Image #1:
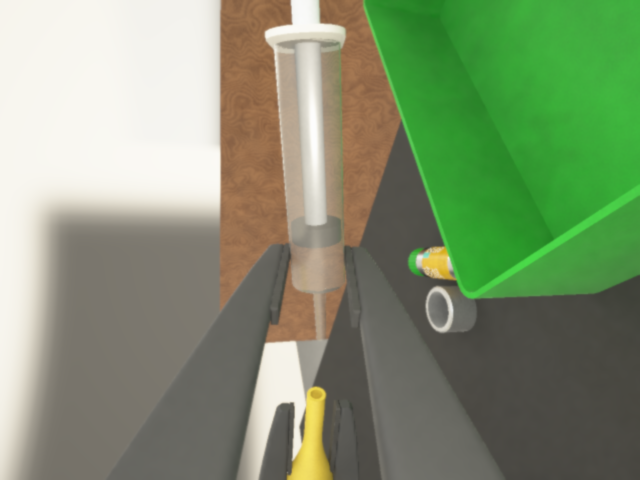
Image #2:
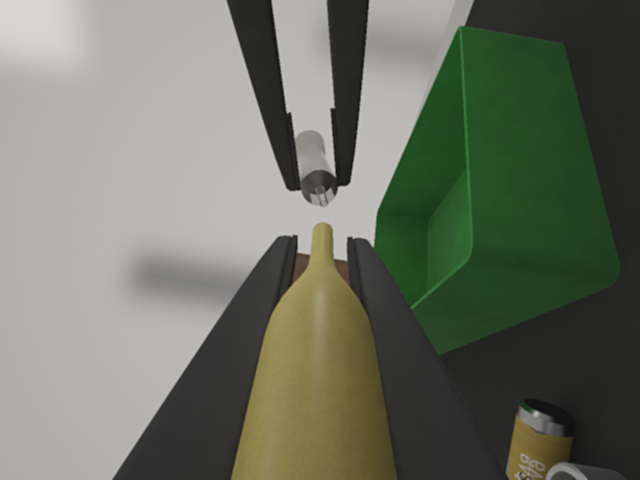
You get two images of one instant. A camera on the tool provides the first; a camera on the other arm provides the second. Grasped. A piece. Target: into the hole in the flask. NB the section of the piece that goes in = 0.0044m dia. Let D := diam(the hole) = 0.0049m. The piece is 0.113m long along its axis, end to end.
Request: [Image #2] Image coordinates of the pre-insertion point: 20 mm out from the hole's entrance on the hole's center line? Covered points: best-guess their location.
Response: (323, 211)

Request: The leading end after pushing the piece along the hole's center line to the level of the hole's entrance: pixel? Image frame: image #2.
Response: (323, 230)

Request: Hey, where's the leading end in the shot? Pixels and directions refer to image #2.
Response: (324, 203)

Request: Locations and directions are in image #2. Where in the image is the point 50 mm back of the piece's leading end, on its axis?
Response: (315, 175)

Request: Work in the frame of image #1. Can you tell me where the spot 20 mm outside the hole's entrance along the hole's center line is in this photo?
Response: (319, 354)

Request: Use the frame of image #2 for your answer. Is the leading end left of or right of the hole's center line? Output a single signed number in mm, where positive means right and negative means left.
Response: 0

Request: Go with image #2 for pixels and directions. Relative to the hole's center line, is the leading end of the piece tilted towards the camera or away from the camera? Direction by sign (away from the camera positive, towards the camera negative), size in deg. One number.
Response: -2

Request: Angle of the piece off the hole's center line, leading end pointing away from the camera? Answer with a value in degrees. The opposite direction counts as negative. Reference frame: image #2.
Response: -2

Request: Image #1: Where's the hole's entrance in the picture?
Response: (316, 394)

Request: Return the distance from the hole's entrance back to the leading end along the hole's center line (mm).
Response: 28 mm

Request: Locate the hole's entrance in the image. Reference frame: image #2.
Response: (322, 231)

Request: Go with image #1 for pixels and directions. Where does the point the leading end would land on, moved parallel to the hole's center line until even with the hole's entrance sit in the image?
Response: (316, 395)

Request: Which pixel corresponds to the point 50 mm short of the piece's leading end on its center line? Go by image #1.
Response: (315, 208)

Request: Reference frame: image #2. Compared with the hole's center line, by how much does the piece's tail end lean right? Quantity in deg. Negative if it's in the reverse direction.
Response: -6

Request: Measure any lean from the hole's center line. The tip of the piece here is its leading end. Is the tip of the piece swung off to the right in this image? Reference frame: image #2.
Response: Yes.

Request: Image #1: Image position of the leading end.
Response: (321, 338)
